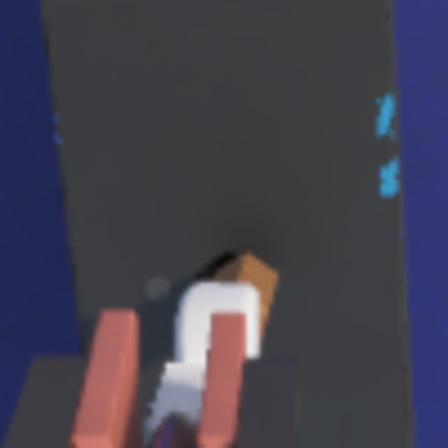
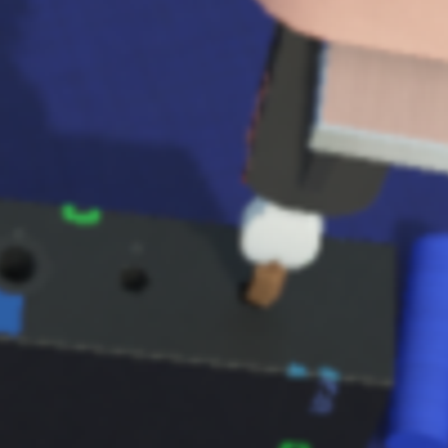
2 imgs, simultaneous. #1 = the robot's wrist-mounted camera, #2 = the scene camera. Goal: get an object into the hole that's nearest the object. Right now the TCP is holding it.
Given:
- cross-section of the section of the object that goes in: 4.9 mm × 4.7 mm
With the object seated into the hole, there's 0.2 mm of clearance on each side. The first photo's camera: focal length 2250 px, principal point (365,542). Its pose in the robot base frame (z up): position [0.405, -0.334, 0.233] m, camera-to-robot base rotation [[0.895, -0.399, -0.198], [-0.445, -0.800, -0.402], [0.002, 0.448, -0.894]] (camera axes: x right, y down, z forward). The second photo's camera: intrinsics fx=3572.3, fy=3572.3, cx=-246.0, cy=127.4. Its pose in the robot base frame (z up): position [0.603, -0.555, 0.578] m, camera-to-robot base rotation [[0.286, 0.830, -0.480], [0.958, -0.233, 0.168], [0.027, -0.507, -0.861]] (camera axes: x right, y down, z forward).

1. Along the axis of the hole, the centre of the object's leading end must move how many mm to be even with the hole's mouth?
3.1 mm
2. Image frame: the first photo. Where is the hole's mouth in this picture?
(229,284)
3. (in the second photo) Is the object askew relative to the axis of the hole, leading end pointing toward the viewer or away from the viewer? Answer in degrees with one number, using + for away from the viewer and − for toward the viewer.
-3
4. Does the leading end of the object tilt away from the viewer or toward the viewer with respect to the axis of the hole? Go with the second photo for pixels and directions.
toward
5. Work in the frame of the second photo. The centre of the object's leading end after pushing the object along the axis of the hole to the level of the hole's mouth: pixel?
(259,302)
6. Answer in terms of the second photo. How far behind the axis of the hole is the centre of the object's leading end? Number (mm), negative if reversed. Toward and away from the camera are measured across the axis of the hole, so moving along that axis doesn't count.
-1.3
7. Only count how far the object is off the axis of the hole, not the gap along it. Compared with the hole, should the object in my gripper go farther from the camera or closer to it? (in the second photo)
It should go farther from the camera.
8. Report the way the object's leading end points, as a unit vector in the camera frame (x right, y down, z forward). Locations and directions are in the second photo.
[-0.04, 0.56, 0.83]
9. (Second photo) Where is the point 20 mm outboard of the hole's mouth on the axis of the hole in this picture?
(271,233)
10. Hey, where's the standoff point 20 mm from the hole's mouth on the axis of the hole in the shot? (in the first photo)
(215,380)
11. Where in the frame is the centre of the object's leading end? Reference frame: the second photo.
(262,293)
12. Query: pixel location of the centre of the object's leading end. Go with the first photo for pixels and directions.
(247,282)
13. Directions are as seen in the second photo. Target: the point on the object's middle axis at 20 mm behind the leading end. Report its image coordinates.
(281,227)
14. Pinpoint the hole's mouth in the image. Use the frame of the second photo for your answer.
(252,292)
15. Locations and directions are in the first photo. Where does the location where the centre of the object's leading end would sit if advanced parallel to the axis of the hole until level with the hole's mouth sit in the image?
(249,269)
